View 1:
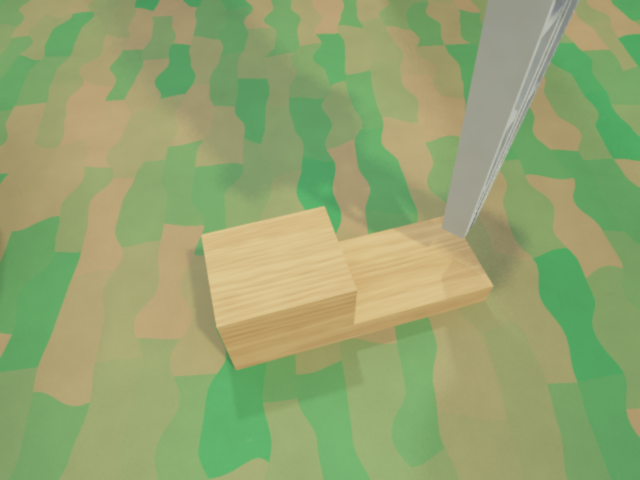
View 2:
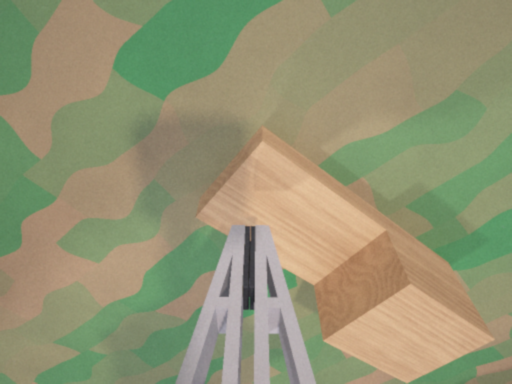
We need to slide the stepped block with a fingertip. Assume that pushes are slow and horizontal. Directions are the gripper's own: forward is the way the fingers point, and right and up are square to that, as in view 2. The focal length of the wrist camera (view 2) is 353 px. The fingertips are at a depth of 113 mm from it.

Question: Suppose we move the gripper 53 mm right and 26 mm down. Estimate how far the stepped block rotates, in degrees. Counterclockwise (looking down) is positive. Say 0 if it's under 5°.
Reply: -10
